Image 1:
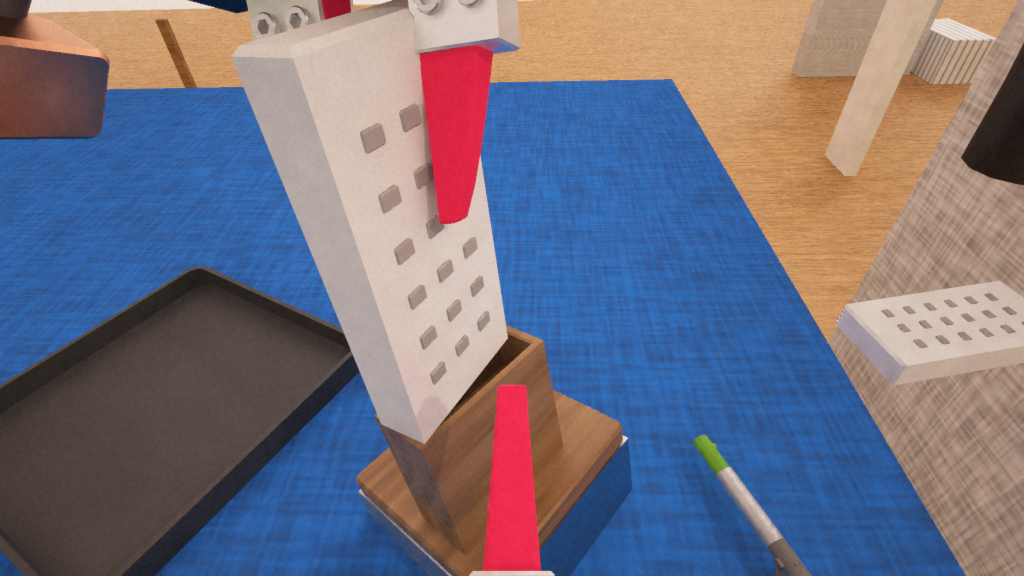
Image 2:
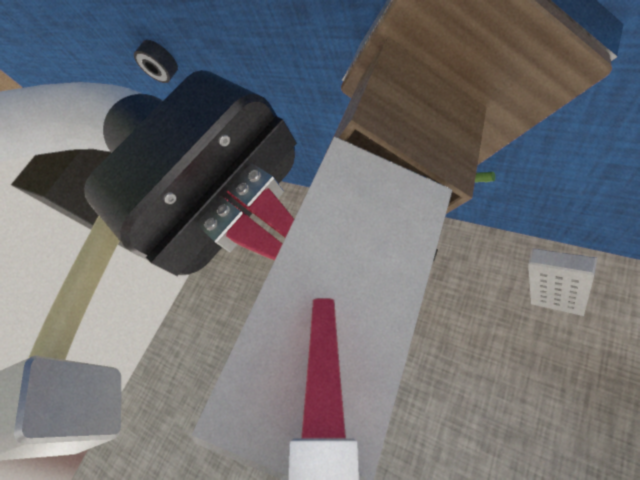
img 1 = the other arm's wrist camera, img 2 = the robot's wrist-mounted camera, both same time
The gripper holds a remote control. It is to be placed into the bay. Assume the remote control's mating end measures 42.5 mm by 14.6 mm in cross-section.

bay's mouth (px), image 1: (462, 376)
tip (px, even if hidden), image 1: (450, 381)
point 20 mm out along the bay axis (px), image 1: (445, 322)
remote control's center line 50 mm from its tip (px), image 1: (411, 232)
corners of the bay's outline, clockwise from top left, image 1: (387, 413), (494, 326), (530, 342), (423, 438)
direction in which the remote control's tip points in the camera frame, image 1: [0.11, 0.79, 0.60]
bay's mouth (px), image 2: (395, 177)
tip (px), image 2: (386, 172)
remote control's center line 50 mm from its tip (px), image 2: (337, 303)
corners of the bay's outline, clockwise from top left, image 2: (354, 130), (460, 197), (430, 216), (333, 157)
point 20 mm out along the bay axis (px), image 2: (382, 221)
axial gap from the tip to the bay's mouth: 1 mm
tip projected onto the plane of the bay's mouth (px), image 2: (387, 170)
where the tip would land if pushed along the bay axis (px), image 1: (451, 383)
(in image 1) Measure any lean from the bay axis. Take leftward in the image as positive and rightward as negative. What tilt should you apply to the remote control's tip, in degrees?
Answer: -3°
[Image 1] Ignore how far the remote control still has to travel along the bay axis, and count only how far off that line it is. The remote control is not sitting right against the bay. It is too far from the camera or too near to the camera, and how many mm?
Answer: Too near to the camera, by 1 mm.
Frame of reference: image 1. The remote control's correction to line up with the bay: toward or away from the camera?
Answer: Away
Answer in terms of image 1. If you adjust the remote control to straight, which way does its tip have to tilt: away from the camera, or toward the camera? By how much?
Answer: Toward the camera, 5 degrees
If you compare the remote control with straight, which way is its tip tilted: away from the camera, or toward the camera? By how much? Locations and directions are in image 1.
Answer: Away from the camera, 5 degrees
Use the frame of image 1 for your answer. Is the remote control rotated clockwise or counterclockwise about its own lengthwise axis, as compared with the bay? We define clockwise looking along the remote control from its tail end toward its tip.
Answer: counterclockwise
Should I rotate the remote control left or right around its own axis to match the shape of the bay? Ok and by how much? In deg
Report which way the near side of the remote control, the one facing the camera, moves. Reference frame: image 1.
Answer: left, 12°
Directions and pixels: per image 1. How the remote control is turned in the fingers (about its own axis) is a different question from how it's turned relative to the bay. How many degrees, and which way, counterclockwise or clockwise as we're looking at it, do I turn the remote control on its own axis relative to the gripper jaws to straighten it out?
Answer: 13 degrees counterclockwise
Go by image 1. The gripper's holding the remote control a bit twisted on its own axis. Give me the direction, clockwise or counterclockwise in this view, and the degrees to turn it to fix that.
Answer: Counterclockwise, 13°
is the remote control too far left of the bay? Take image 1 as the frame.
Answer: yes
